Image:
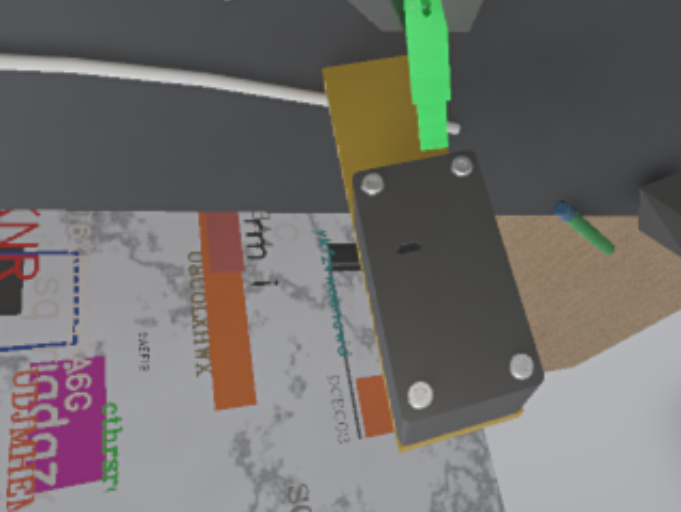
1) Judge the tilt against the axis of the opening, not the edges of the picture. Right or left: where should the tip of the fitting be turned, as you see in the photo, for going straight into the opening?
left
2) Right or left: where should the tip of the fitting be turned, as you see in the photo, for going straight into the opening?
left
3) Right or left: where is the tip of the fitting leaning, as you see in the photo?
right
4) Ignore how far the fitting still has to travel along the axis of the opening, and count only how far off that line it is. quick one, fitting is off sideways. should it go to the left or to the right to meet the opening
to the left
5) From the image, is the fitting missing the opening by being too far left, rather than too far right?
No
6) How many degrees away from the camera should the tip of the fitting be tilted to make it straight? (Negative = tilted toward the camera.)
20°
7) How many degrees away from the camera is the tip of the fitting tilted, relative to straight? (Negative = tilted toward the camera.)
-20°
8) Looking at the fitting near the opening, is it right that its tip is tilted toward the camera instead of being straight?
Yes
